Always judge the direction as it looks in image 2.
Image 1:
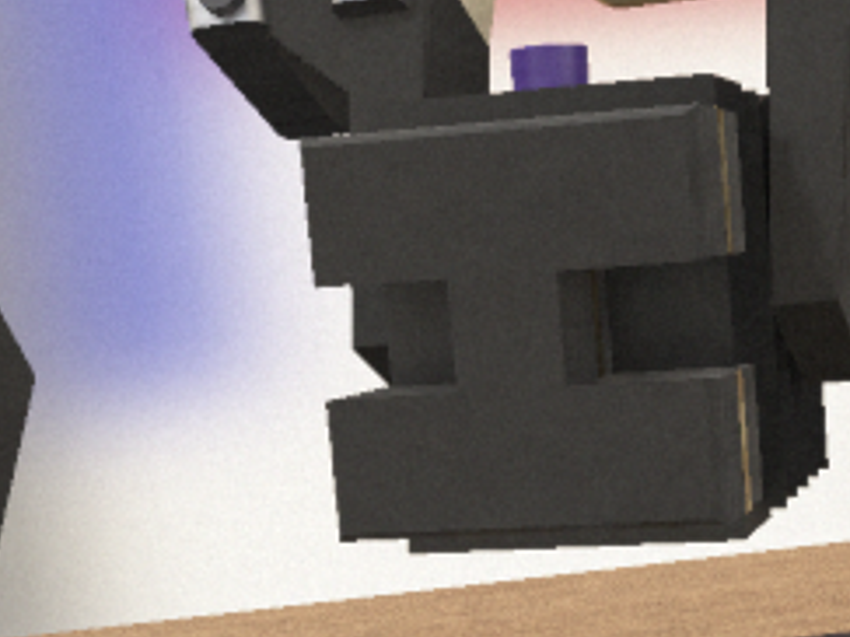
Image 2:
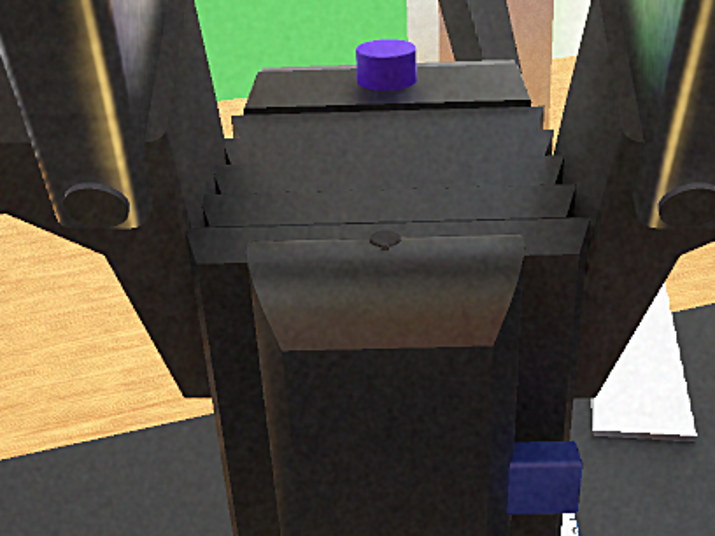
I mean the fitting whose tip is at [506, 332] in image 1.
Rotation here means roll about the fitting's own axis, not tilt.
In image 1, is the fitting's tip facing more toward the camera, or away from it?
Toward

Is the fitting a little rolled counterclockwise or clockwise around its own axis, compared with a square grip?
Counterclockwise
